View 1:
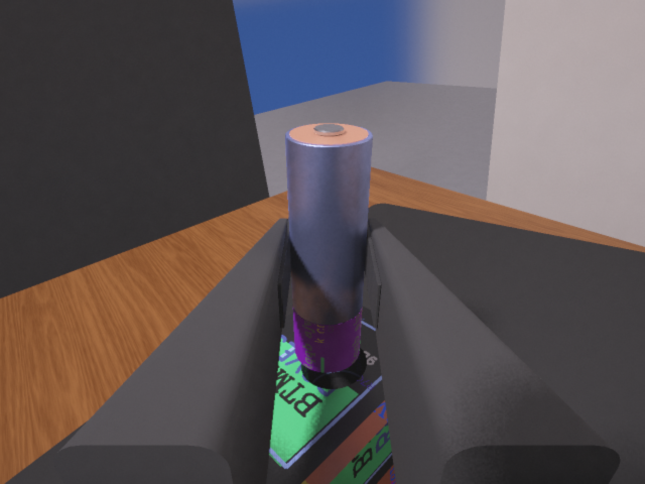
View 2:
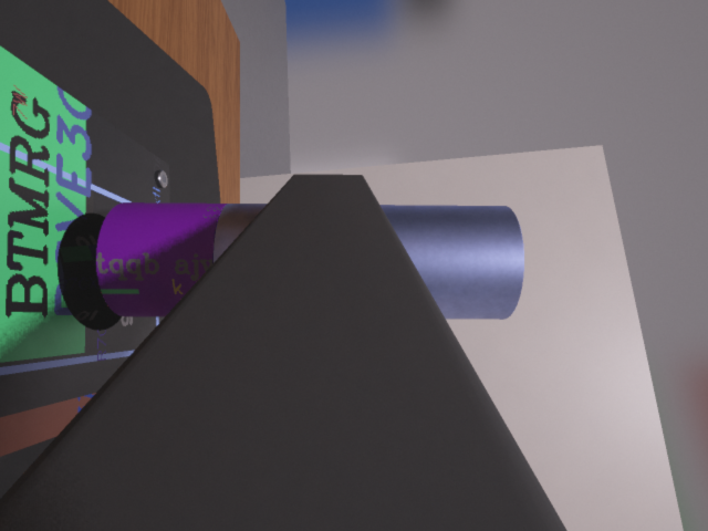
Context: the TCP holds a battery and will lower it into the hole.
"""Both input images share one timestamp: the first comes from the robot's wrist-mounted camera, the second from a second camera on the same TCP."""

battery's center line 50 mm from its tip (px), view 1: (328, 208)
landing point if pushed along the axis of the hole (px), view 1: (328, 360)
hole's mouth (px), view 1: (333, 362)
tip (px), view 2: (126, 259)
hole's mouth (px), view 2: (100, 271)
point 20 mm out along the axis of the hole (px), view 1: (327, 315)

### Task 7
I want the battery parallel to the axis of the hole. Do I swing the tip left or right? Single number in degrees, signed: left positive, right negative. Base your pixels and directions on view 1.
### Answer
-6

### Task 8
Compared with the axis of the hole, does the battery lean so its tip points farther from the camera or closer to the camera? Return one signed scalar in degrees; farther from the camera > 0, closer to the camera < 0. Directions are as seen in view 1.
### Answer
1

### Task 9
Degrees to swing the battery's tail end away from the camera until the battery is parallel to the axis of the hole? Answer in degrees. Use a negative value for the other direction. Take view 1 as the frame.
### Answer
1
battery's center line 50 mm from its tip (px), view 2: (396, 261)
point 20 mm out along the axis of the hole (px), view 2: (204, 263)

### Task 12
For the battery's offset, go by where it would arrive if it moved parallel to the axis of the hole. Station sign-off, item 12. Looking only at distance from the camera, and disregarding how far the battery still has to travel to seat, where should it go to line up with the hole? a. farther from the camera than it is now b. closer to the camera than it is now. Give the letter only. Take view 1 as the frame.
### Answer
b

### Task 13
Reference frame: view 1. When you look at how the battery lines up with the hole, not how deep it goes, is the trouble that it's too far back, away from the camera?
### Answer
Yes
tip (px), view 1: (327, 348)
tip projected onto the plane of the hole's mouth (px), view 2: (98, 261)

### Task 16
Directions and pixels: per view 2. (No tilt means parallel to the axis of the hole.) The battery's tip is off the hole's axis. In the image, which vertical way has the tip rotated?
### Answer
Up

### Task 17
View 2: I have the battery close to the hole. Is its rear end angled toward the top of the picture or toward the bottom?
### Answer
Bottom
